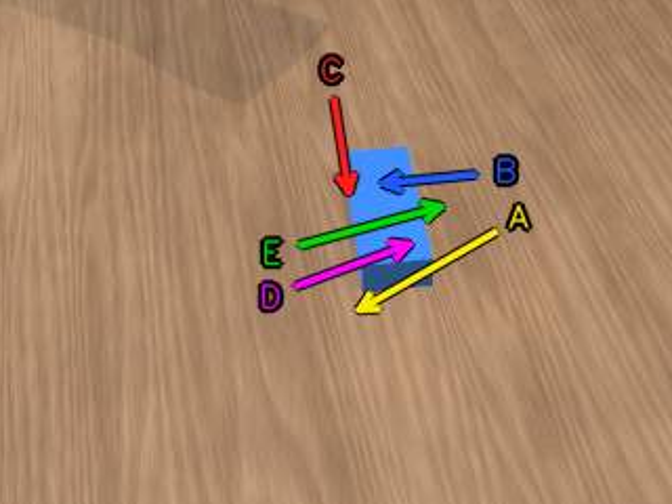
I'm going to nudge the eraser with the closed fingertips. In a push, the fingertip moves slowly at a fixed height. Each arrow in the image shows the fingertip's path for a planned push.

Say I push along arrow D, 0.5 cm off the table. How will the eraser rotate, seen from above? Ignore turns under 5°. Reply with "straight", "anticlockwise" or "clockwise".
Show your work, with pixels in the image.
The push goes from (296, 285) to (409, 244).
In the image, it goes mostly right.
The center of mass is at (386, 215).
The push's line passes below the center of mass.
Pushing right, below the center of mass, turns it counterclockwise.
Answer: anticlockwise
